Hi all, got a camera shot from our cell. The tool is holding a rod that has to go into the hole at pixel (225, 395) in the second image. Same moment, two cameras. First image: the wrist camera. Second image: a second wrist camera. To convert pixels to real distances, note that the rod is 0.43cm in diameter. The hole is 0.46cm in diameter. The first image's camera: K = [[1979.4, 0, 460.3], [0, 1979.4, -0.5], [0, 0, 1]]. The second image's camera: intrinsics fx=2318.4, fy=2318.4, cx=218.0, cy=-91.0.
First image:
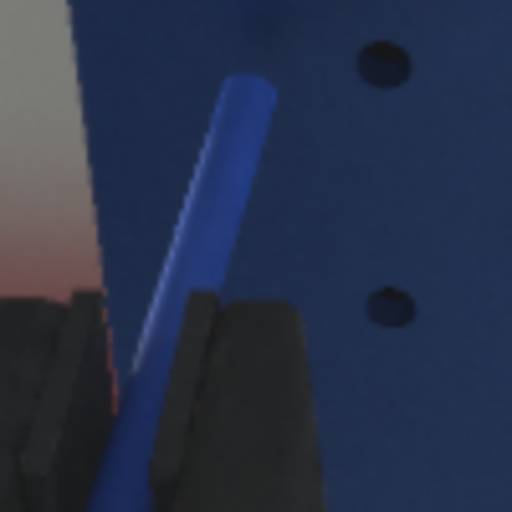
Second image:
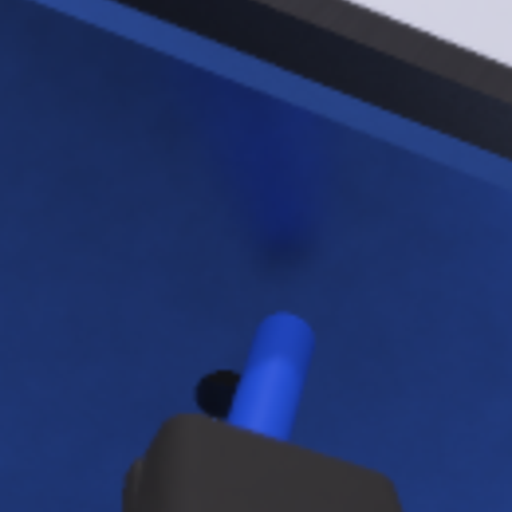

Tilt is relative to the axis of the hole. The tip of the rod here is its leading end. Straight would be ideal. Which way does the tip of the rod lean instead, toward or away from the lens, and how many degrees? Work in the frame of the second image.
Away from the lens, 8°

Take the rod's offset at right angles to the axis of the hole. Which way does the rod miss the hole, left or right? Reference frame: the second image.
right

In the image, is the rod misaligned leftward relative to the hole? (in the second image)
No

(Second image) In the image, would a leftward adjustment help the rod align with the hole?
Yes

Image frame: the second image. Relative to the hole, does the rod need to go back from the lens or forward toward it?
Back from the lens, 9.0 mm.

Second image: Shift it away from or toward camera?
Away

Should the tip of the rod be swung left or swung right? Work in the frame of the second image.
It should be swung left.

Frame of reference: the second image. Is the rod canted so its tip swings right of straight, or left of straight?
Right
